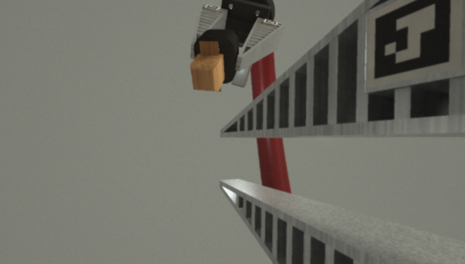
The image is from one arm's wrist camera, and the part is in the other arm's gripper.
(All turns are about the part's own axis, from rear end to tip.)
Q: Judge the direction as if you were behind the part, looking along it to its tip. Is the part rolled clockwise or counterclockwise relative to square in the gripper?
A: clockwise
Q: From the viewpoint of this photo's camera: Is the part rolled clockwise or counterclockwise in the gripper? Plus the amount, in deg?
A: counterclockwise, 12°
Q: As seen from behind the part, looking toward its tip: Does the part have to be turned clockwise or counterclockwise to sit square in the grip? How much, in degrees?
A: counterclockwise, 12°
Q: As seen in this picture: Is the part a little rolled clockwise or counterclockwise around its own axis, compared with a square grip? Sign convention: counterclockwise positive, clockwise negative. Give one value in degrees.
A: 12
